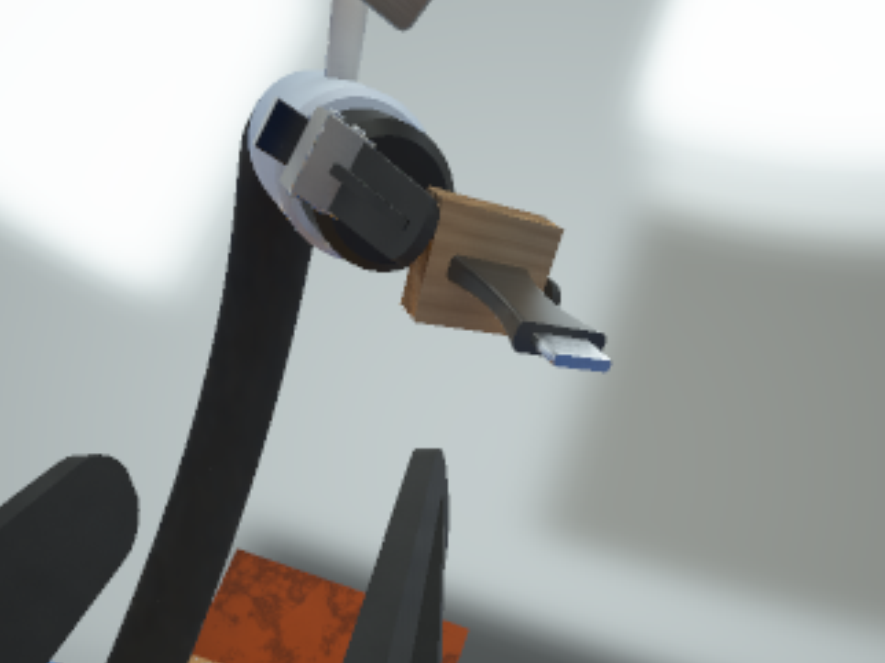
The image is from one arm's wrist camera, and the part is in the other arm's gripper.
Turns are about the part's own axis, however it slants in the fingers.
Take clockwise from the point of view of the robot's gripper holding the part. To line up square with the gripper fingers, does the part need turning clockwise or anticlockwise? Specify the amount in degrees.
Anticlockwise, 19°

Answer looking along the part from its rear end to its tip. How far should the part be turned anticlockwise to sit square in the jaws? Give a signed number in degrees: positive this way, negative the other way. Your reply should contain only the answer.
19

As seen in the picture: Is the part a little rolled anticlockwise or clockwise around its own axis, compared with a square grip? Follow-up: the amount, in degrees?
Anticlockwise, 19°

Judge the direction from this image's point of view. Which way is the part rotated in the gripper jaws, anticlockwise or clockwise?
Anticlockwise
